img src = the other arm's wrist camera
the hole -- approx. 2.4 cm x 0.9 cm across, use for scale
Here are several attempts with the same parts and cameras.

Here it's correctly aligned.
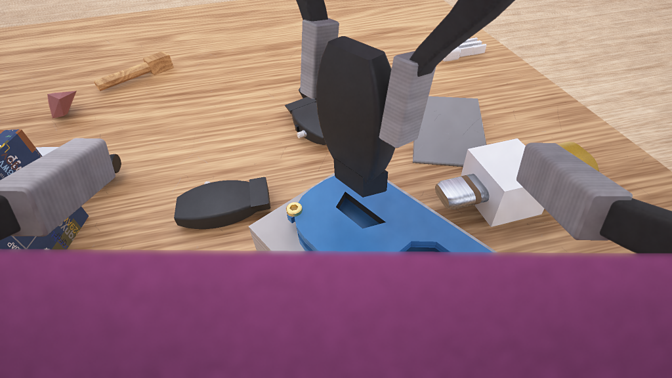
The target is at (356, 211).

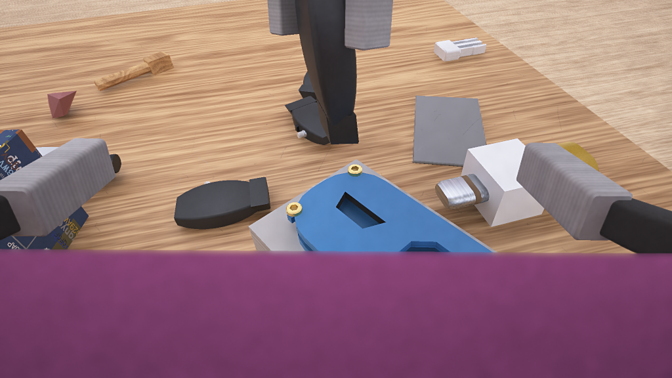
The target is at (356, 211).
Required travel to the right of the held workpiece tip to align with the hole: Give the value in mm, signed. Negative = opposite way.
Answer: 6.2
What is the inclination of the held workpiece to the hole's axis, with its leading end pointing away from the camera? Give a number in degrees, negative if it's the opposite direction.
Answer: -8
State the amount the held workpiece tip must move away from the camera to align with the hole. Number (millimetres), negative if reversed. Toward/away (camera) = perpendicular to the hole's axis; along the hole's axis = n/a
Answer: -0.7
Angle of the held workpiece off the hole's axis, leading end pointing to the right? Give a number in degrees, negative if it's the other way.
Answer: 5
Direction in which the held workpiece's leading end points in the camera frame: [0.13, 0.80, 0.58]

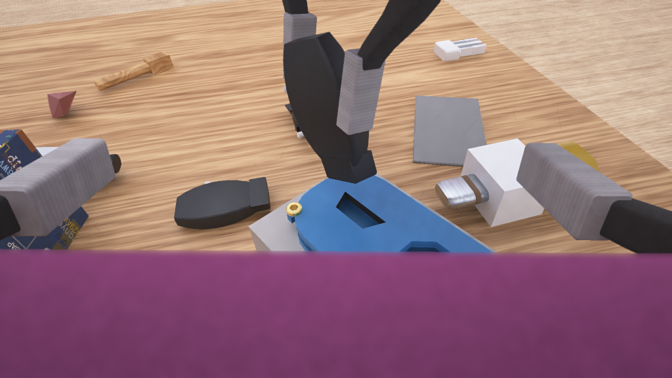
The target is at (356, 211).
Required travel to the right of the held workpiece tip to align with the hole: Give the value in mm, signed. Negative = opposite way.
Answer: 3.1
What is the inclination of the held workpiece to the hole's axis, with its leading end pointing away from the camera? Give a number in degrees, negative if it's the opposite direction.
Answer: -15
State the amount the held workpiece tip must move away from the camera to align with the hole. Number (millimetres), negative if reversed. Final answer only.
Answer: -4.4
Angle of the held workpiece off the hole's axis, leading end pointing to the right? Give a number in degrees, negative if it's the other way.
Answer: 14
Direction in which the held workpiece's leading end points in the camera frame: [0.28, 0.85, 0.45]

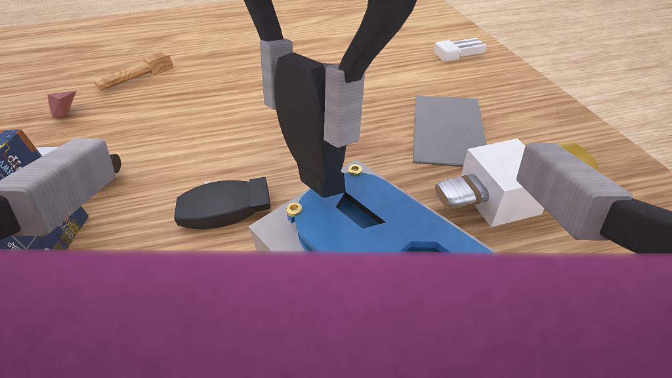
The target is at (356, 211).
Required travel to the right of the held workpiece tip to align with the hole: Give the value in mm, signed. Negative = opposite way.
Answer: 14.5
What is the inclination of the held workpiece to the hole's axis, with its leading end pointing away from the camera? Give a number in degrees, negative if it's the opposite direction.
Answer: -4
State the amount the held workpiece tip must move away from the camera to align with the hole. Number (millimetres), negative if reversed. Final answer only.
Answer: -8.3
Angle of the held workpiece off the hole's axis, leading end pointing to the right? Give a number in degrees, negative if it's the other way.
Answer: 3
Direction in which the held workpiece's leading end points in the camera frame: [0.10, 0.76, 0.64]

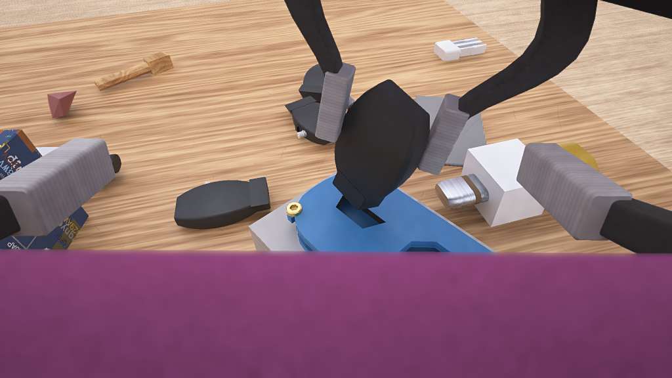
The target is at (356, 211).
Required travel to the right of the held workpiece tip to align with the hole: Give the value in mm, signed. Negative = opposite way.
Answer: 2.0
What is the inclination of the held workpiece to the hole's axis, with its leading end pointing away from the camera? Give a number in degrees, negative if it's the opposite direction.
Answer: 12
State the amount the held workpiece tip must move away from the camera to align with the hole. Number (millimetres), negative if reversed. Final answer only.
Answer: -5.0
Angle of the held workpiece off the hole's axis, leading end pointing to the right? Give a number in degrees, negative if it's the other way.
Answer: -18
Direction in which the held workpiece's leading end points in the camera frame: [-0.25, 0.53, 0.81]

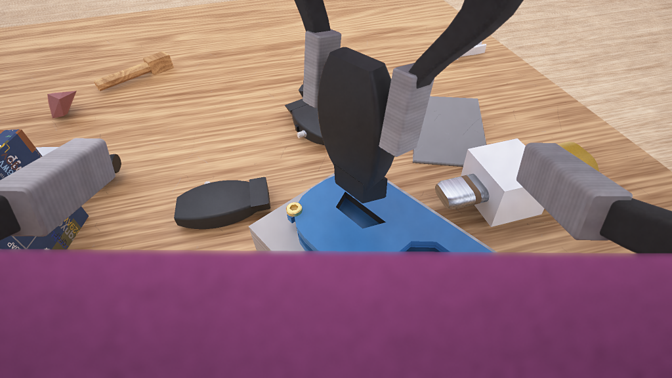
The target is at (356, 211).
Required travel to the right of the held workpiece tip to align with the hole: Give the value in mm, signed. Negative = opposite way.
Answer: 0.1
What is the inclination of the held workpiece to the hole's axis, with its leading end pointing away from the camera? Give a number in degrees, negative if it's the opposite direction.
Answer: 0
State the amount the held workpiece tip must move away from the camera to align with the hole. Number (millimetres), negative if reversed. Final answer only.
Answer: -0.2
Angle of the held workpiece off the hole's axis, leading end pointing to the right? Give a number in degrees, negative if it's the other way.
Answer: 0
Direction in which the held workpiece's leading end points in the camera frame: [0.04, 0.72, 0.69]

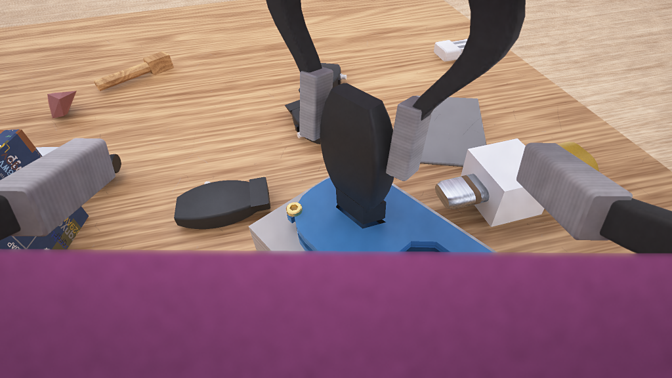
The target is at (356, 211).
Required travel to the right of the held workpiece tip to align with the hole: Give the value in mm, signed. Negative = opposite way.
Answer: -0.1
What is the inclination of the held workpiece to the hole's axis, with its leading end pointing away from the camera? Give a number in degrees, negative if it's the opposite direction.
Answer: 0
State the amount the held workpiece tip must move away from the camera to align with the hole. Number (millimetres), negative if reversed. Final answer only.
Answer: 0.0
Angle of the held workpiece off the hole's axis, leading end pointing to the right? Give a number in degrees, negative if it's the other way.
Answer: 0
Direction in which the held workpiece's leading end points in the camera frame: [0.05, 0.72, 0.69]

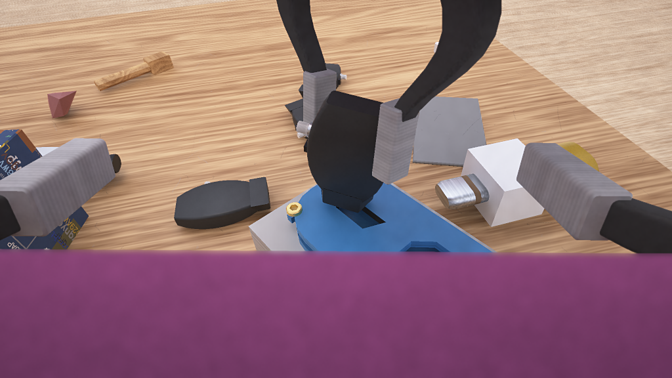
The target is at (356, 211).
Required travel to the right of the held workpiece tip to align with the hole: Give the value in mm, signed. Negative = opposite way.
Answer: 5.4
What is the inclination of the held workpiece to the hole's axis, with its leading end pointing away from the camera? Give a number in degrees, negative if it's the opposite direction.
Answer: 10
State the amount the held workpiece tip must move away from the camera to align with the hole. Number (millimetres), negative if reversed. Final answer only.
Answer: -4.8
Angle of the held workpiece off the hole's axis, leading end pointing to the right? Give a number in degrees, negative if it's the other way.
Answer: -6
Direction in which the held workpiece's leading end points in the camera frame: [-0.05, 0.60, 0.80]
